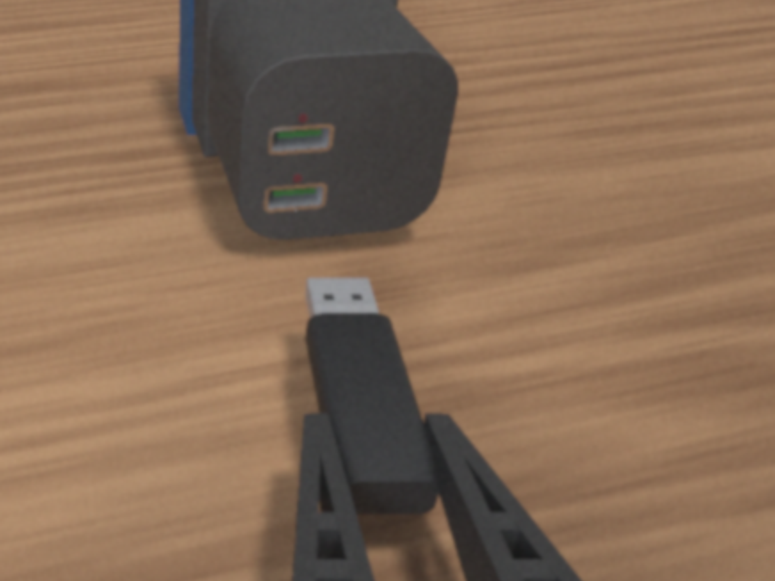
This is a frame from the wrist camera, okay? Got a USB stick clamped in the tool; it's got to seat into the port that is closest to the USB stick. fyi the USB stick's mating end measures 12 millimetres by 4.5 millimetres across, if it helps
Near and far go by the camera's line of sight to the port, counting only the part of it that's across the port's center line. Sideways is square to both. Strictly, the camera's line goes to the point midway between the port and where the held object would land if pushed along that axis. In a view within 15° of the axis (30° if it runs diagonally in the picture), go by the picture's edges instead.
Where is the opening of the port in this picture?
(295, 197)
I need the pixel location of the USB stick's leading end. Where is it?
(336, 286)
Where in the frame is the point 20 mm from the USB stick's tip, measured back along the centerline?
(355, 360)
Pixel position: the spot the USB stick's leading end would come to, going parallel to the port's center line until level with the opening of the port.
(294, 197)
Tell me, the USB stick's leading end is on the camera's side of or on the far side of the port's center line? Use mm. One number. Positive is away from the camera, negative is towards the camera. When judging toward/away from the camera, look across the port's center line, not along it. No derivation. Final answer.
0
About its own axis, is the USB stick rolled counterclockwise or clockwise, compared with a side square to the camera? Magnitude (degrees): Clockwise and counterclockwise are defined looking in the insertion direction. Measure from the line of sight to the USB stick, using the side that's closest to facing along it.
17° clockwise
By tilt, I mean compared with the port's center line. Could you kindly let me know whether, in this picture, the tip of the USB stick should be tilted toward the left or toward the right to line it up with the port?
The tip should be tilted toward the left.
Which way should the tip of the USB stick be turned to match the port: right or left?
Left
